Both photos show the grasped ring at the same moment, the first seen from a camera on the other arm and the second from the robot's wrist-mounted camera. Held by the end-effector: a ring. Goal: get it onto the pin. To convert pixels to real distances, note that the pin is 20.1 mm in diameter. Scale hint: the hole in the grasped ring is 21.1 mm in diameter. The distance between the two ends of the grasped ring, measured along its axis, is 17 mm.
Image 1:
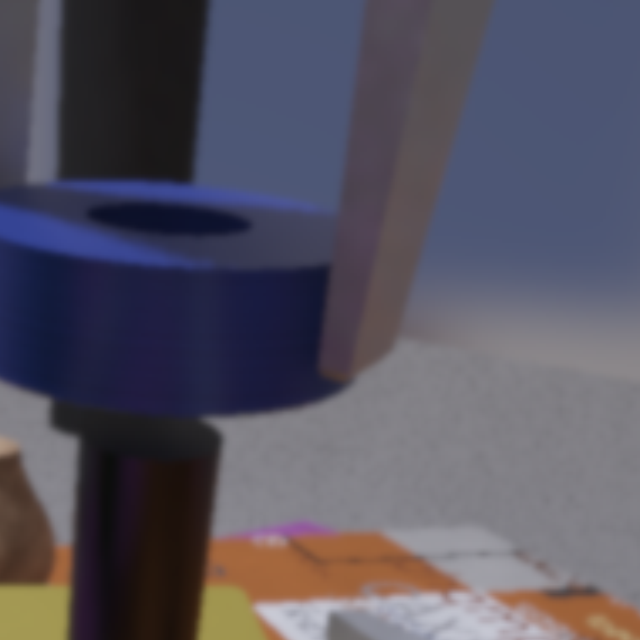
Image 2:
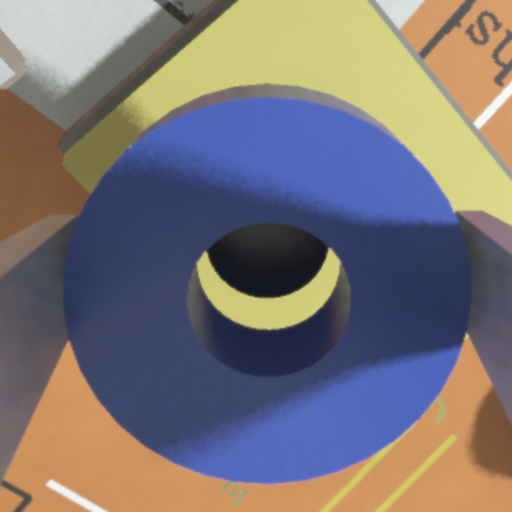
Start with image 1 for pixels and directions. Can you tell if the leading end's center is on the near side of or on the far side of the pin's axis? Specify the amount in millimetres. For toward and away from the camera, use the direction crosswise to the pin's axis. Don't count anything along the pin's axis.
0 mm

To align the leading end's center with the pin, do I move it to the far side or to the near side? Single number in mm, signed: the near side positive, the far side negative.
0

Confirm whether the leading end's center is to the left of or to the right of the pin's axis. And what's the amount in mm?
0 mm

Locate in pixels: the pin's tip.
(150, 432)

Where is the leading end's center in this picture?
(157, 348)

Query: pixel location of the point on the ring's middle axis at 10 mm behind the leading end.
(164, 272)

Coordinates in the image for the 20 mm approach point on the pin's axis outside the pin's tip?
(164, 286)

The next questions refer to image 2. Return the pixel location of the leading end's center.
(268, 262)

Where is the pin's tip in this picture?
(267, 239)

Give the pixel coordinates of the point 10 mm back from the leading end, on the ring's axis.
(269, 284)

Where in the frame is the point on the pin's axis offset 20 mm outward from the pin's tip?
(267, 279)

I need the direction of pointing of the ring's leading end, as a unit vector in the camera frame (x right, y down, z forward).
[-0.04, -0.24, 0.97]

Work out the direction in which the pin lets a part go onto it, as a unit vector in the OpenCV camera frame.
[-0.04, -0.24, 0.97]

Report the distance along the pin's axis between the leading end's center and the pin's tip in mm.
12 mm

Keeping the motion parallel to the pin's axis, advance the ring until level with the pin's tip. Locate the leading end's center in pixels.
(268, 240)

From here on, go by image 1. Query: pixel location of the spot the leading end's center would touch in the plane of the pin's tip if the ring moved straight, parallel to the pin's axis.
(150, 432)
